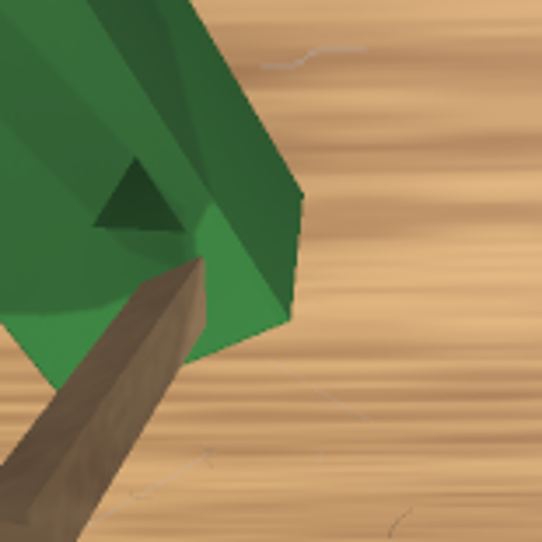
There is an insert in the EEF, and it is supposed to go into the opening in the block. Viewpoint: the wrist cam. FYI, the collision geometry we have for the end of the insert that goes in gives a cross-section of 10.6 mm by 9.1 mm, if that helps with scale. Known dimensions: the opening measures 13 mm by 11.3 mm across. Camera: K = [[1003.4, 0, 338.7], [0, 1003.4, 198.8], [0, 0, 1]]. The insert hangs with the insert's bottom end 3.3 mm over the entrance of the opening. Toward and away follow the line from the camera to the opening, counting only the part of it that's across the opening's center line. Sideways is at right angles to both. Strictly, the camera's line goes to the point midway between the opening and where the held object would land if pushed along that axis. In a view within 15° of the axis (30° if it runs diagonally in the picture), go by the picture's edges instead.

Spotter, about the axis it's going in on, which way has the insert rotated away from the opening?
Clockwise

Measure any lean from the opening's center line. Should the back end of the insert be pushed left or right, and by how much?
Right, 11°

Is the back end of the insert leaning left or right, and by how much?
Left, 11°

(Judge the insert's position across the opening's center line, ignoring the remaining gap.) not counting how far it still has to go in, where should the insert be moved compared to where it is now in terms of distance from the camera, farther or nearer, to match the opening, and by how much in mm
nearer, 7.7 mm

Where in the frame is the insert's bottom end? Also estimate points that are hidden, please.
(185,285)

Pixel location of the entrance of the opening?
(138,205)

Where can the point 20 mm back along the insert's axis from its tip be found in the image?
(130,365)

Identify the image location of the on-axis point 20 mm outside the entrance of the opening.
(105,287)

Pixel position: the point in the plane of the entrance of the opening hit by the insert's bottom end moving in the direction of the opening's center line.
(189,272)

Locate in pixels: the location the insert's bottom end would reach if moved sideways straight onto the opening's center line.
(133,217)
